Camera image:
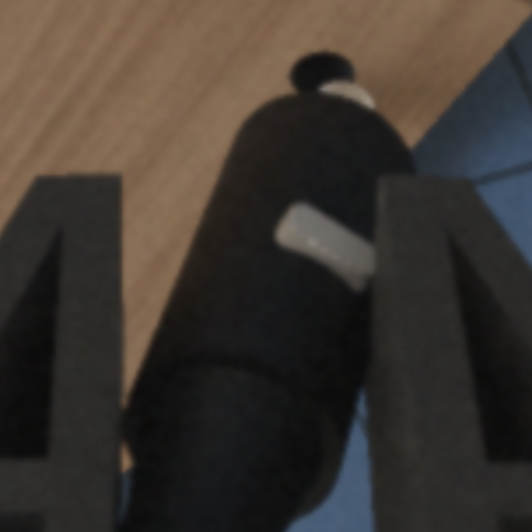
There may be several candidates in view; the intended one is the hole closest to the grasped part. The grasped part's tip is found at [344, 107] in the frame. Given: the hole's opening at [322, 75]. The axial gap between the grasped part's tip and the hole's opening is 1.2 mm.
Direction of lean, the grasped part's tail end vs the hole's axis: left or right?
left
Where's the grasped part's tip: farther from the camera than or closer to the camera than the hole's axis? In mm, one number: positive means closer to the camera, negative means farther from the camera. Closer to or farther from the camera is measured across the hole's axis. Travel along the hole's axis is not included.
-1.7
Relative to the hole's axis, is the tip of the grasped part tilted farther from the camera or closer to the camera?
farther
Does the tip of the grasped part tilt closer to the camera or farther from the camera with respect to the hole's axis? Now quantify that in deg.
farther, 15.3°
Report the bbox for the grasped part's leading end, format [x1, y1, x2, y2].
[313, 80, 375, 134]
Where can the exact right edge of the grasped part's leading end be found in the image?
[375, 108]
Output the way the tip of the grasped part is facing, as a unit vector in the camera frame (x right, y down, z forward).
[0.26, -0.51, 0.82]
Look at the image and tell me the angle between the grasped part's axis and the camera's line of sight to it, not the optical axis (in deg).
32.3°
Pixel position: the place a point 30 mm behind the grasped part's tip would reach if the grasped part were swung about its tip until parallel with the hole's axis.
[378, 530]
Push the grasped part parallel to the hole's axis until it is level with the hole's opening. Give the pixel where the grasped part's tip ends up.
[343, 93]
